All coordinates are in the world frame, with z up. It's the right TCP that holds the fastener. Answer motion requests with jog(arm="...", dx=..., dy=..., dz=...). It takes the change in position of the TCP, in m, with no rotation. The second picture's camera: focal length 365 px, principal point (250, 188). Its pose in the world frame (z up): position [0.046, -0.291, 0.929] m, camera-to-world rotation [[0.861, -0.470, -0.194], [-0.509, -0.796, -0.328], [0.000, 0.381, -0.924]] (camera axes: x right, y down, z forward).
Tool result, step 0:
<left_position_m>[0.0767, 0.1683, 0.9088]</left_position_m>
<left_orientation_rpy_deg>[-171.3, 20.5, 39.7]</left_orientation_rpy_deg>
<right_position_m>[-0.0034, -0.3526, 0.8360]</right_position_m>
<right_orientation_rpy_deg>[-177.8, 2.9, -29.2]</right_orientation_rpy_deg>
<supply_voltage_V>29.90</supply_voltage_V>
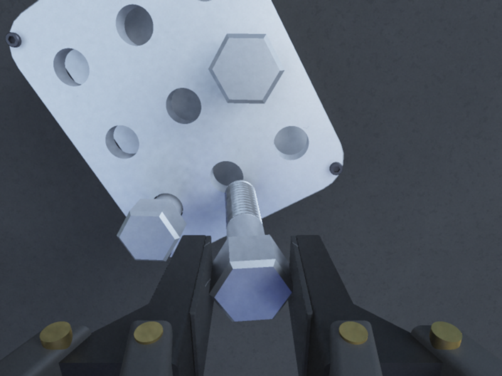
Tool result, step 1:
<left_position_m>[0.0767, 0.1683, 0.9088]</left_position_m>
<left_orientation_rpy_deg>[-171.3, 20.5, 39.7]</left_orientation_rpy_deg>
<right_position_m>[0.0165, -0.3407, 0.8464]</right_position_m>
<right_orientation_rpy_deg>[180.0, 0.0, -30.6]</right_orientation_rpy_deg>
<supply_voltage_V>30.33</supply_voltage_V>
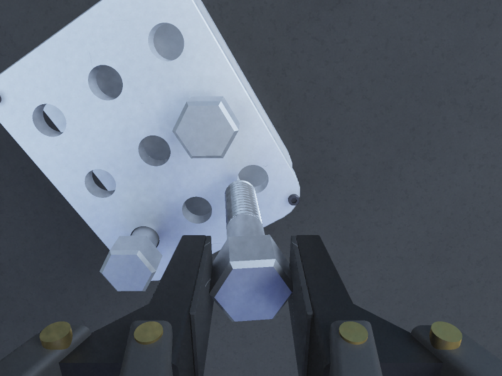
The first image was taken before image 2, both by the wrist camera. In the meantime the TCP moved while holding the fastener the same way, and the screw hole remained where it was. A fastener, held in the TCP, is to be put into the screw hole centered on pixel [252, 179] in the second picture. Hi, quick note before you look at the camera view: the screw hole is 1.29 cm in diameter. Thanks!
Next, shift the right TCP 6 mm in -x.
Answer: jog(arm="right", dx=-0.0060, dy=0.0000, dz=0.0000)
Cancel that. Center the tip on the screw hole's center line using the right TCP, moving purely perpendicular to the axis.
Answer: jog(arm="right", dx=0.0048, dy=-0.0016, dz=0.0000)
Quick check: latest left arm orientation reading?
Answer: [-171.3, 20.5, 39.7]
